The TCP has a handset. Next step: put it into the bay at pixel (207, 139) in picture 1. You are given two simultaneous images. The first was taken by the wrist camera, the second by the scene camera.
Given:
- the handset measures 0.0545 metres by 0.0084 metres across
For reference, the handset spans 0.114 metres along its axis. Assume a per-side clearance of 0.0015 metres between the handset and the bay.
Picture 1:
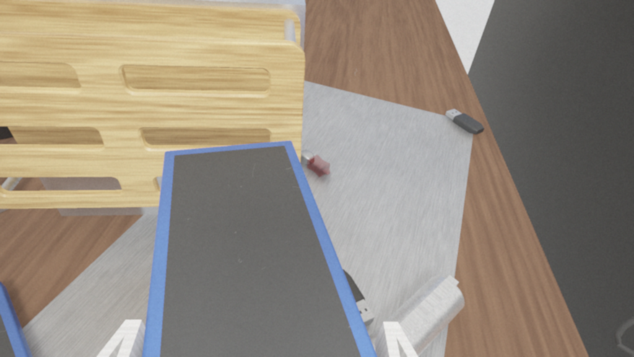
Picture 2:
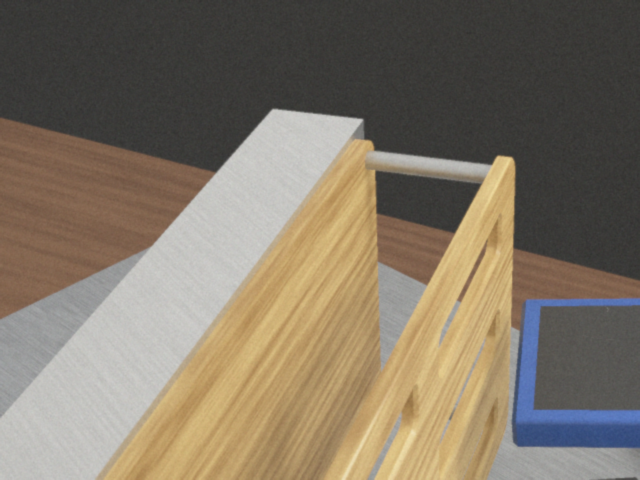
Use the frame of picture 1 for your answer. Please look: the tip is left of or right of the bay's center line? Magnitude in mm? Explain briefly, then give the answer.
Tip at (231, 152), bay at (207, 139)
Gap along the axis ≈ 9.0 mm
Pushed straight in, it lands at (233, 140)
Its miss has a component of 25.7 px right
Scale that way ≈ 2.26 px/mm
Offset = 25.7 / 2.26 = 11.4 mm
Answer: right, 11.4 mm
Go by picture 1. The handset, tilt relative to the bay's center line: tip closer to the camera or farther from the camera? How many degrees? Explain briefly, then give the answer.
Tip at (231, 152)
50 mm back along its center line: (243, 231)
If it were straight, that would be at (217, 241)
The difference has a component of 11.3 px closer to the camera
At about 1.9 px/mm, that's 11.3 / 1.9 = 5.9 mm
Its tail end leans asin(5.9 / 50) = 7° that way, so its tip points farther from the camera
Answer: farther, 7 degrees
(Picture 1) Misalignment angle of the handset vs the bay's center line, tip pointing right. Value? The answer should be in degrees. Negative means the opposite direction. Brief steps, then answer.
Tip at (231, 152)
50 mm back along its center line: (243, 231)
If it were straight, that would be at (217, 241)
The difference has a component of 22.4 px right
At about 2.99 px/mm, that's 22.4 / 2.99 = 7.5 mm
Its tail end leans asin(7.5 / 50) = 9° that way, so its tip points left
Answer: -9
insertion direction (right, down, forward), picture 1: [-0.08, -0.67, 0.74]
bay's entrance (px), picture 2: (471, 389)
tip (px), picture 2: (517, 369)
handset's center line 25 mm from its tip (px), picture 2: (618, 368)
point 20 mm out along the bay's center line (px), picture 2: (551, 402)
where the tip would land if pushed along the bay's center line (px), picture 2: (483, 363)
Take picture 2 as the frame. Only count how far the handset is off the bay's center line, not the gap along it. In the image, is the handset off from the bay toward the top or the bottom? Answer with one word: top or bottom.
top
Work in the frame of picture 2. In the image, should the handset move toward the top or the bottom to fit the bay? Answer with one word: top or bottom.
bottom
